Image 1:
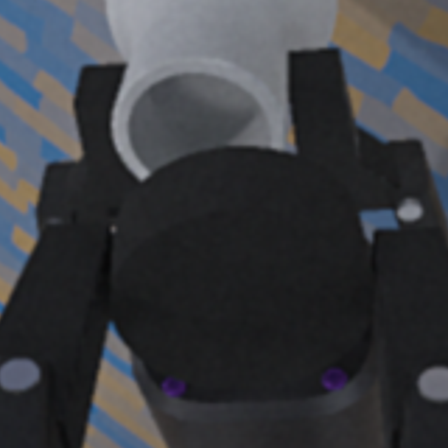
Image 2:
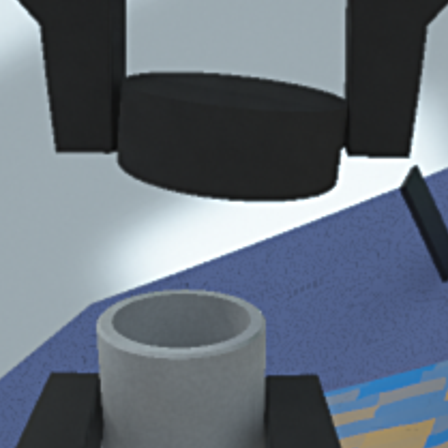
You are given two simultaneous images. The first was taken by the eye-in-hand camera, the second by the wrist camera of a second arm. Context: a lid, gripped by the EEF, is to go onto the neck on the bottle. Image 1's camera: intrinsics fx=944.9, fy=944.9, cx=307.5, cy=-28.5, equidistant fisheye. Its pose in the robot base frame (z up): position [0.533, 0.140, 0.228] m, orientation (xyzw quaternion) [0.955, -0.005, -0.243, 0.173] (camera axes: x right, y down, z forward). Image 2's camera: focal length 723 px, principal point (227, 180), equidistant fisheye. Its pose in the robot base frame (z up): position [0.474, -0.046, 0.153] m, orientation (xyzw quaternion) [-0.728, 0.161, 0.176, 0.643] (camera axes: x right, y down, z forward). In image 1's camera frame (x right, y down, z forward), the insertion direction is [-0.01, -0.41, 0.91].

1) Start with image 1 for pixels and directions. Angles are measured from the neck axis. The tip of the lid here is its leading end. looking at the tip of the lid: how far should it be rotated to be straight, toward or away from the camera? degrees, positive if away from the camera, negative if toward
+2°

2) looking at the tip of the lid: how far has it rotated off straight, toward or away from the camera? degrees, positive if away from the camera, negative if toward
-2°

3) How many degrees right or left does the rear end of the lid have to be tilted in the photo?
6° left.
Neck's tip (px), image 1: (198, 134)
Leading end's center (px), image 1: (238, 242)
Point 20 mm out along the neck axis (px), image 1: (186, 213)
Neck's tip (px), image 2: (181, 318)
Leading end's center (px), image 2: (227, 168)
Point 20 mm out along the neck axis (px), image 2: (179, 201)
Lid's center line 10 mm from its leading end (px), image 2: (234, 105)
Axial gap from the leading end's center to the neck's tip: 0.0254 m
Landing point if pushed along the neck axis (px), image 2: (227, 321)
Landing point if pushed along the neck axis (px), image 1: (247, 138)
